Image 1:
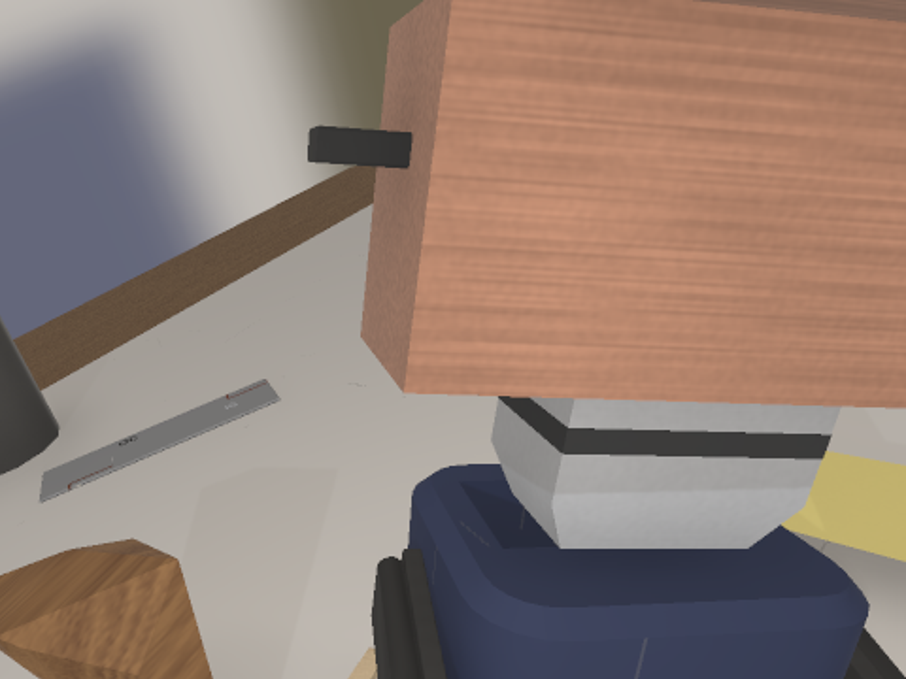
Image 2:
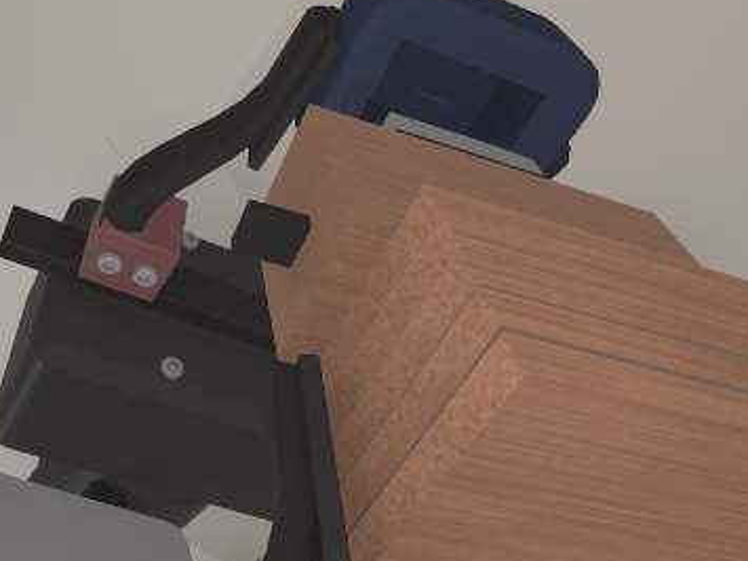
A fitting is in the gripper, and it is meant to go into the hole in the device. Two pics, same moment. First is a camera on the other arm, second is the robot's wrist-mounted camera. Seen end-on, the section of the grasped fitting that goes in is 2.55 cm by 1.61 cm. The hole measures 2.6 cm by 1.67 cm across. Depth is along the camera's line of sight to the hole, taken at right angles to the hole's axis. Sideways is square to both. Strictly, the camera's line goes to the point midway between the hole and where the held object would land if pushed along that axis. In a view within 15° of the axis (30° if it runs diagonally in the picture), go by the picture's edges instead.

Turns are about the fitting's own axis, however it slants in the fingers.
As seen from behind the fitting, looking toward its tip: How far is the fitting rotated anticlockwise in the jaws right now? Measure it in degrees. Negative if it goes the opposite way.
-20
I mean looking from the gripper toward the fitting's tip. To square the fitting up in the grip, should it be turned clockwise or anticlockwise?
anticlockwise
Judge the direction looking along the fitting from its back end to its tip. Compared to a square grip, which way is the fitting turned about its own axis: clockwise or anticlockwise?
clockwise
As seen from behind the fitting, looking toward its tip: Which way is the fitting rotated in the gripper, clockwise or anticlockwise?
clockwise
